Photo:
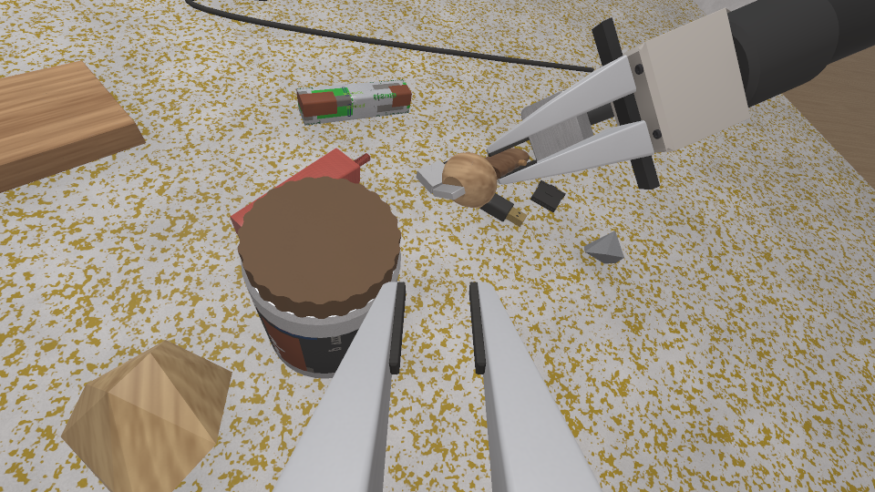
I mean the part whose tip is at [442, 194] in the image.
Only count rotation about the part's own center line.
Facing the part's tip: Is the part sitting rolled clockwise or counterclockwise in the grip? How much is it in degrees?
18° clockwise
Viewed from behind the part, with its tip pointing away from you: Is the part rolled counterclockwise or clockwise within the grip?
Counterclockwise
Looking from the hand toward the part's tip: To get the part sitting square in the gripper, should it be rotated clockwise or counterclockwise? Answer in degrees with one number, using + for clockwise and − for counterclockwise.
+18
